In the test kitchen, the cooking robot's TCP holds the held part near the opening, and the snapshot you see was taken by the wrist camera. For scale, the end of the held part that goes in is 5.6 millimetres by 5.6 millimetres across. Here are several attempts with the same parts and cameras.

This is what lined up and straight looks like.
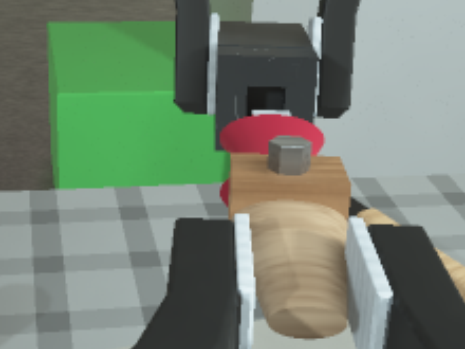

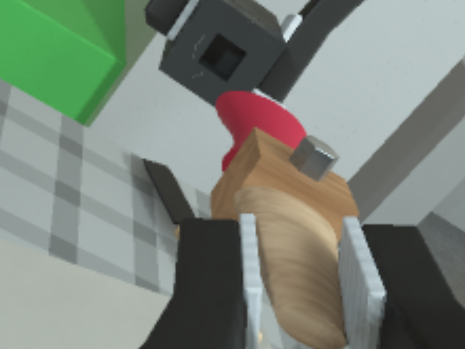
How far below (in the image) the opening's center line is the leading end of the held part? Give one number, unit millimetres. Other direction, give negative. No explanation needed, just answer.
2.8
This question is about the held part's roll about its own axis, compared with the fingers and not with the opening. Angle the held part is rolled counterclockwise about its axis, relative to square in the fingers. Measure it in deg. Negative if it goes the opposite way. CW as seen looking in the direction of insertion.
-30
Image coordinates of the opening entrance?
(222, 57)
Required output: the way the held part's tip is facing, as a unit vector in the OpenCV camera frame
[-0.01, -0.44, 0.90]
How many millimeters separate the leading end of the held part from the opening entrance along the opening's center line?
Can't tell exactly from nearly end-on: about 22 to 39 mm. A look from the side would settle it.
